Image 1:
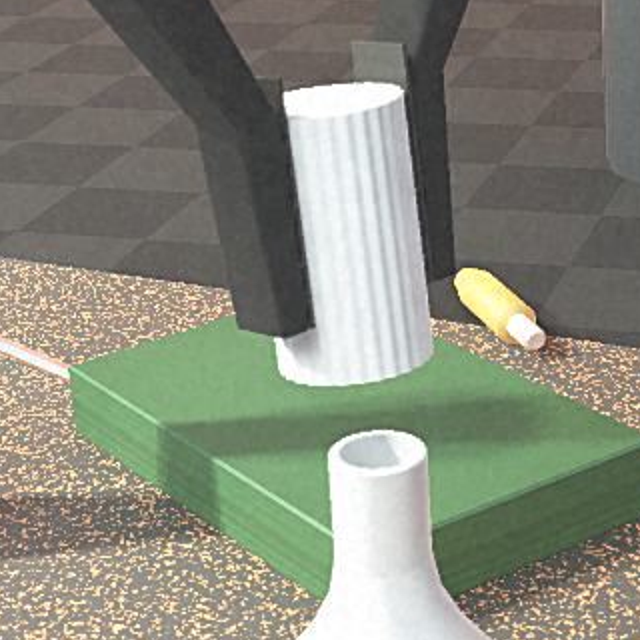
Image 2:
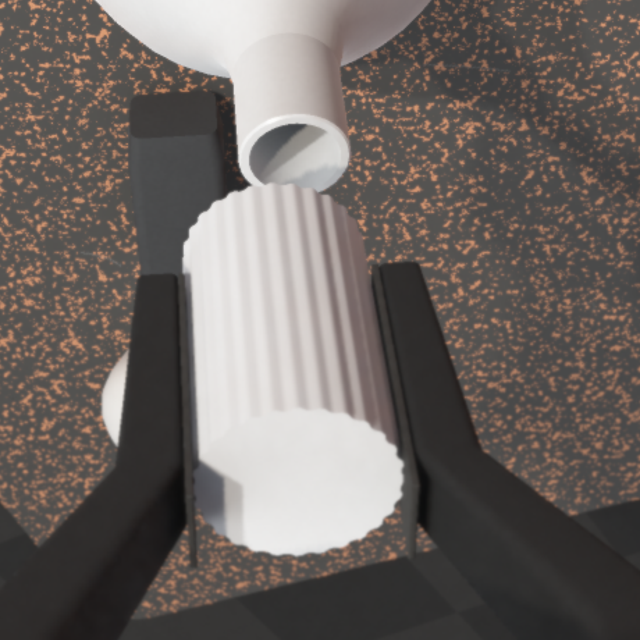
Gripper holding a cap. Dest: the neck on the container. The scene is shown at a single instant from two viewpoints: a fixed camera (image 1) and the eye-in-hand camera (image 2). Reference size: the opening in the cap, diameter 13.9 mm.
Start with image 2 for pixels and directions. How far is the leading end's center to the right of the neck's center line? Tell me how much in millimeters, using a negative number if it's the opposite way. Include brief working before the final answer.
Leading end at x=273, y=255, neck at x=294, y=158
Gap along the axis ≈ 13.9 mm
Pushed straight on, it lands at x=265, y=165
Its miss has a component of 30.0 px left
Scale that way ≈ 9.16 px/mm
Offset = 30.0 / 9.16 = 3.3 mm
Final answer: -3.3
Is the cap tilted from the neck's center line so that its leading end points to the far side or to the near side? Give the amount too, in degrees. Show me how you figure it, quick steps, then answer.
If it were straight, the cap would be seen about 46° from end-on
It's seen about 39° from end-on
Its tail end leans 46 - 39 = 7° to the near side, so its leading end points to the far side
Final answer: 7° to the far side
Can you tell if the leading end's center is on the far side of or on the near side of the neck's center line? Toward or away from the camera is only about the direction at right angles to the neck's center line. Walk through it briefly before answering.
Image 2: leading end at x=273, y=255, neck at x=294, y=158
Image 1: leading end at x=356, y=358, neck at x=377, y=451
Let g be the gap along the axis, d the offset away from image 2's camera, and s the offset to the right in image 2
s ≈ -3.3 mm
In image 2 it looks 9.8 mm out along the axis: 0.67 g + 0.74 d + 0.01 s = 9.8
In image 1 it looks 11.2 mm out along the axis: 0.9 g - 0.31 d + 0.31 s = 11.2
Solving: g = 13.8 mm, d = 0.8 mm
Final answer: far side
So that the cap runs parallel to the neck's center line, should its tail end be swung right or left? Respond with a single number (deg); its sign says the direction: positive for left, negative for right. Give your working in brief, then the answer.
Leading end at x=273, y=255
30 mm back along its center line: x=296, y=468
If it were straight, that would be at x=293, y=492
The difference has a component of 4.9 px right
At about 11.18 px/mm, that's 4.9 / 11.18 = 0.4 mm
Its tail end leans asin(0.4 / 30) = 1° that way, so its leading end points left
Final answer: 1
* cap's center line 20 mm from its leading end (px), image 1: x=335, y=199
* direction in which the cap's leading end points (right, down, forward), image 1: [0.12, 0.96, 0.27]
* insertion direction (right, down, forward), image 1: [0.05, 0.94, 0.35]
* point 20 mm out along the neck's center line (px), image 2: x=309, y=291
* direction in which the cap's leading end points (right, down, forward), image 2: [-0.01, -0.60, 0.80]
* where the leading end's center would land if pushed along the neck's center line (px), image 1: x=363, y=462
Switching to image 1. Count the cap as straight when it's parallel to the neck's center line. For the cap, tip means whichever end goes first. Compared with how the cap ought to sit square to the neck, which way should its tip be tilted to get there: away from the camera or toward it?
Away from the camera
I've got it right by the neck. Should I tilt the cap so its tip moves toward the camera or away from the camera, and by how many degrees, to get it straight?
Tip away from the camera, 5°
